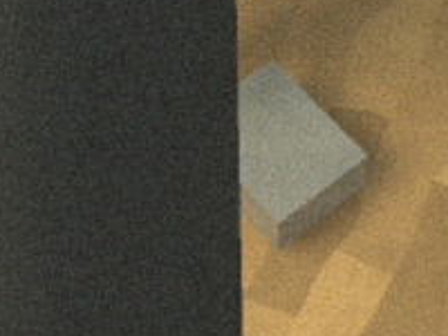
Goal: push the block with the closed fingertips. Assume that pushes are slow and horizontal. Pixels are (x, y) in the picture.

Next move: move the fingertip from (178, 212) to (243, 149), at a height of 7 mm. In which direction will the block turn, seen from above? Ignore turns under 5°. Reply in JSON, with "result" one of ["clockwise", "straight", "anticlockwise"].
{"result": "clockwise"}
